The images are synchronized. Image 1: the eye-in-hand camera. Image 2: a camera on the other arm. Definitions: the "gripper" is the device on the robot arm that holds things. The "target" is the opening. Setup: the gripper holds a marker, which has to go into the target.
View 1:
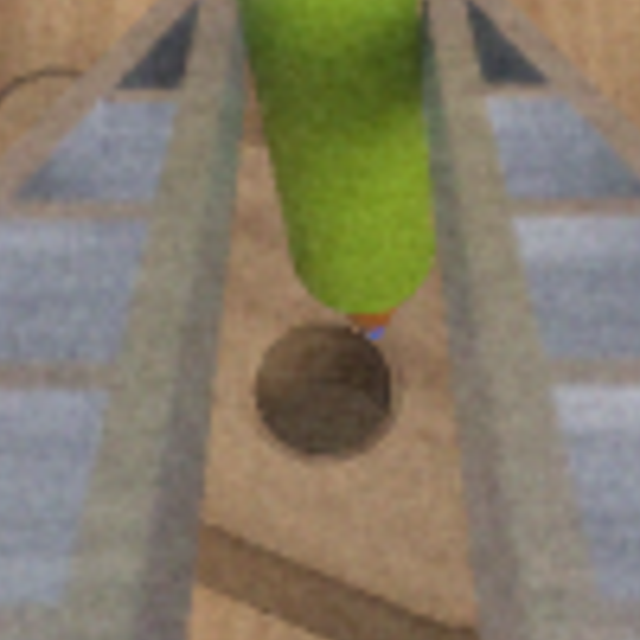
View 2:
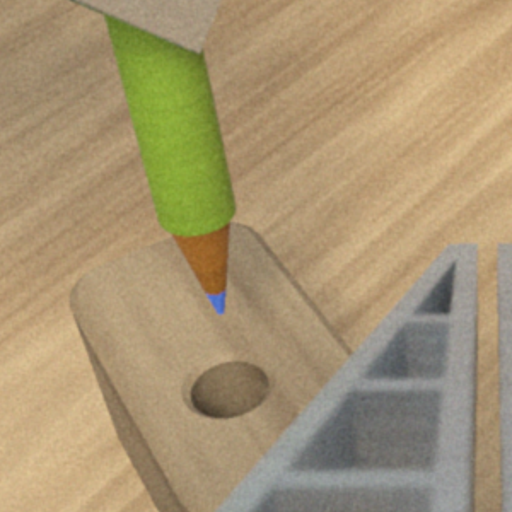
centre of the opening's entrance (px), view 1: [322, 383]
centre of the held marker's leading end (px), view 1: [374, 332]
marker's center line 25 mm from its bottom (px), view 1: [357, 213]
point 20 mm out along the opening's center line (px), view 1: [312, 314]
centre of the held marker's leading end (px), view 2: [220, 312]
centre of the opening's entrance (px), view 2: [228, 383]
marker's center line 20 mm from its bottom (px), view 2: [195, 204]
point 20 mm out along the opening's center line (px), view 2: [205, 295]
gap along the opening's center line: 20.6 mm
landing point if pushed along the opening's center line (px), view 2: [243, 403]
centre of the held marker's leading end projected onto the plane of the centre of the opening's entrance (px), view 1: [378, 402]
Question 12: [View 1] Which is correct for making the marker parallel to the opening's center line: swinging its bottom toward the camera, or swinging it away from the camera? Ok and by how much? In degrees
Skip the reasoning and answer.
2° away
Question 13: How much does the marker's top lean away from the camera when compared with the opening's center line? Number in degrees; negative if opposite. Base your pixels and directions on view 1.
2
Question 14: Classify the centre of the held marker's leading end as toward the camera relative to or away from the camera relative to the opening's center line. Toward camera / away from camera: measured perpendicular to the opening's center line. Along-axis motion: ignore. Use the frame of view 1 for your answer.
toward
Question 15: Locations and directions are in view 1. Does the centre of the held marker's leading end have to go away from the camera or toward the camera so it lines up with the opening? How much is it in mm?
2.4 mm away
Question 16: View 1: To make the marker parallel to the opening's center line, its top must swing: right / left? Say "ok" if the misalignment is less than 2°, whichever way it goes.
ok
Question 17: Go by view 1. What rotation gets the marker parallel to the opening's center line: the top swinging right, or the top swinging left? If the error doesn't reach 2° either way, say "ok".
ok
